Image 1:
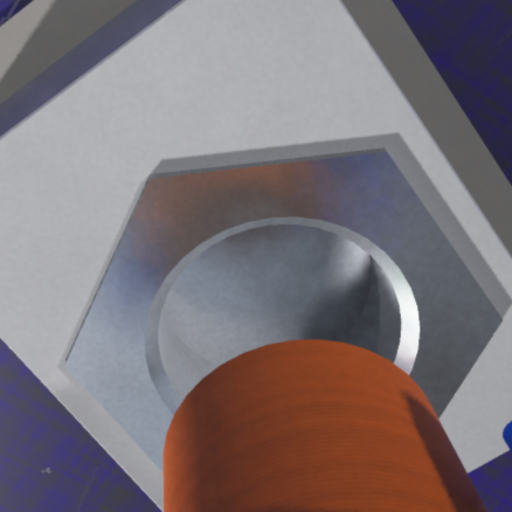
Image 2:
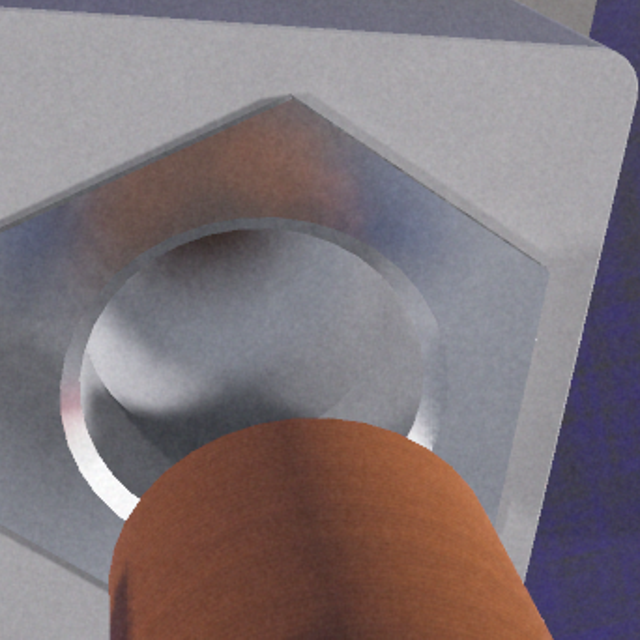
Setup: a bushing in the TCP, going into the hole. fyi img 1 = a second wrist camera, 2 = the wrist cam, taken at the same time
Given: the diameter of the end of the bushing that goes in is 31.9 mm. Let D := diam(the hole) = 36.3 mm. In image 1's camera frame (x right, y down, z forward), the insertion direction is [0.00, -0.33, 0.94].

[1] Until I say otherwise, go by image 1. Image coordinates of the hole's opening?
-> (281, 343)
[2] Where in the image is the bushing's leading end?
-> (301, 460)
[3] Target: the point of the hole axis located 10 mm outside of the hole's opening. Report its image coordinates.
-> (292, 383)
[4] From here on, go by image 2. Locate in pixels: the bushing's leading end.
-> (302, 586)
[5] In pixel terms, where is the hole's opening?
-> (253, 397)
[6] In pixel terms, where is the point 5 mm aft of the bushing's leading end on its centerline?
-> (313, 630)
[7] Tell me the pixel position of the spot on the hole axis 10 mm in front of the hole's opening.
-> (267, 451)
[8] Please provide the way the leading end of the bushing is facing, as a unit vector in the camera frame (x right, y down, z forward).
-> [0.00, -0.33, 0.94]
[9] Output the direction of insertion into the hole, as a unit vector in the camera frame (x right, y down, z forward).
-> [0.00, -0.33, 0.94]
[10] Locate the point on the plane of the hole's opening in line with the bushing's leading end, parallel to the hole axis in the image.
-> (258, 414)
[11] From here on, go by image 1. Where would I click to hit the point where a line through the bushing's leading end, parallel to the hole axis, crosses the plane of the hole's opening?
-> (269, 336)
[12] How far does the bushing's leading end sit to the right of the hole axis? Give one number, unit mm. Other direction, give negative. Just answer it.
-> -1.4
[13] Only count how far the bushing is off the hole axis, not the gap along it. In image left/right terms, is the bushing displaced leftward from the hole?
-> Yes
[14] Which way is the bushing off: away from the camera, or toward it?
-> toward
